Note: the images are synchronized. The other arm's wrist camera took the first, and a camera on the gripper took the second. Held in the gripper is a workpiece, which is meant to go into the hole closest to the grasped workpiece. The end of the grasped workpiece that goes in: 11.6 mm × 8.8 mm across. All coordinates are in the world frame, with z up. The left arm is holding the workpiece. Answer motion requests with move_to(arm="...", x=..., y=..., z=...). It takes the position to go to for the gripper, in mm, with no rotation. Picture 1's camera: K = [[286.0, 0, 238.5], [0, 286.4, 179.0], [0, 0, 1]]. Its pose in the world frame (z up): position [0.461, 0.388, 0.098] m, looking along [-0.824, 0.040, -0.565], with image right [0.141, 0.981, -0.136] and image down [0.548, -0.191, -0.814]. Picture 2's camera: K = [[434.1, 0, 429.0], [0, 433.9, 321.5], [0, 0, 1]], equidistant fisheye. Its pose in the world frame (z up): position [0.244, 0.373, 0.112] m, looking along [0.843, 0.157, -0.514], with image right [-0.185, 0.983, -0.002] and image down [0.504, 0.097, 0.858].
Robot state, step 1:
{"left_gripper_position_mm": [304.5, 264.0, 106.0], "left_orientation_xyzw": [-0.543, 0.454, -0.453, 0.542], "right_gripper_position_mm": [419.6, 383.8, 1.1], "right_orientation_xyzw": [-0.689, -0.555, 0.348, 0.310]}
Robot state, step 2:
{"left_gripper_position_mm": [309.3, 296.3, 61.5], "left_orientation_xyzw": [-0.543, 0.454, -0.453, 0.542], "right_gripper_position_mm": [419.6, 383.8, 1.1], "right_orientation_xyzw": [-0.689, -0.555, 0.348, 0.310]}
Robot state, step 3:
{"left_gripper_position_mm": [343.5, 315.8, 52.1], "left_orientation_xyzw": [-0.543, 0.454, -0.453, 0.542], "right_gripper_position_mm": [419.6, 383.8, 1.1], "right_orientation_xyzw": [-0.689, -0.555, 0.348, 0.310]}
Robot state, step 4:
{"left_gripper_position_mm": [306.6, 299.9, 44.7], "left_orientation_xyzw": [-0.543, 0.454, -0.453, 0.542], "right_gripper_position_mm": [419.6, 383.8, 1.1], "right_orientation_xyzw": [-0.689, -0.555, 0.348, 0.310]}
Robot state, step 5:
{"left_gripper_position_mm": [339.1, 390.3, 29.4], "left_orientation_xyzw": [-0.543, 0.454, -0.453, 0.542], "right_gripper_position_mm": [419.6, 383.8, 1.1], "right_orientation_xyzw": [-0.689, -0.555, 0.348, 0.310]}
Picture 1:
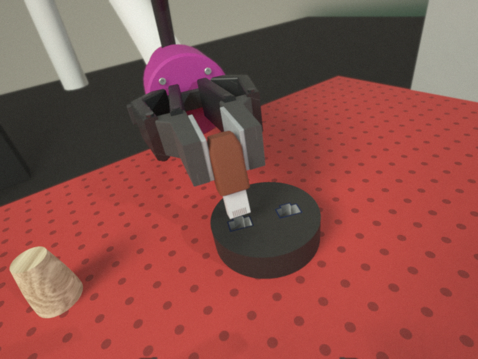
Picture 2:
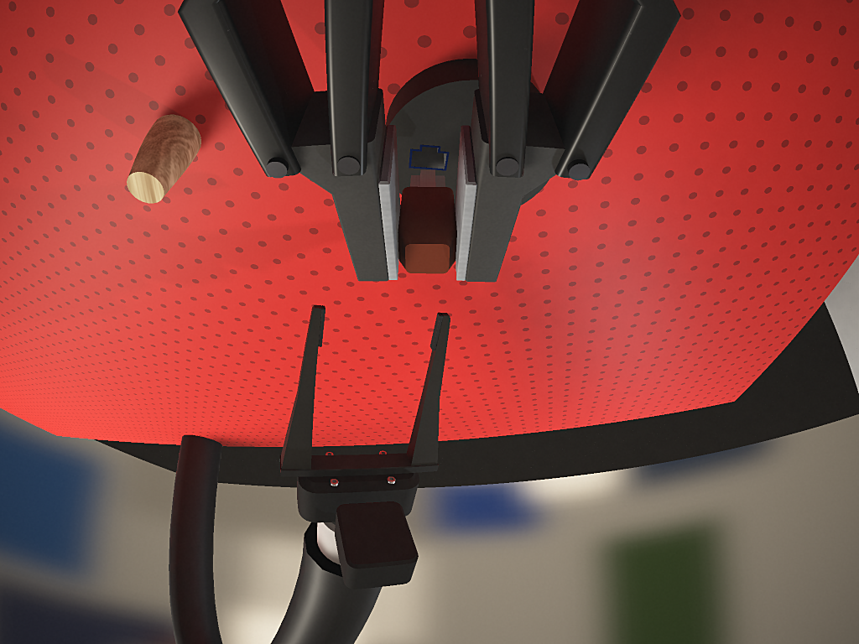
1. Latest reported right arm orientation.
[-0.689, -0.555, 0.348, 0.310]
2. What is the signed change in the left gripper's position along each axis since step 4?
[32.5, 90.4, -15.3]
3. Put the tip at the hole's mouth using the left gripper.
move_to(arm="left", x=336.4, y=390.1, z=19.2)
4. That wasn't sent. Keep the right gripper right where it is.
move_to(arm="right", x=419.6, y=383.8, z=1.1)
